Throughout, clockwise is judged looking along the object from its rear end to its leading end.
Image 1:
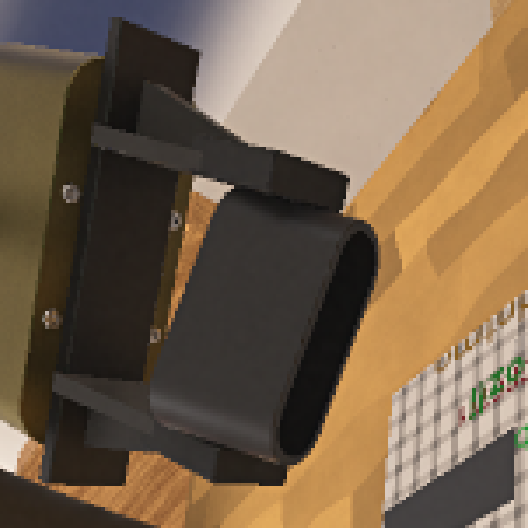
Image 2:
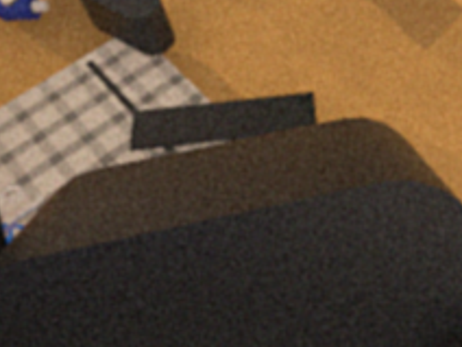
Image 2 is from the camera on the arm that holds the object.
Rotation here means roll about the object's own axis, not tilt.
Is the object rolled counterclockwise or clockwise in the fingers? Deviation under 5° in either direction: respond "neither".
Counterclockwise
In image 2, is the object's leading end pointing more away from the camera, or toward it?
Away
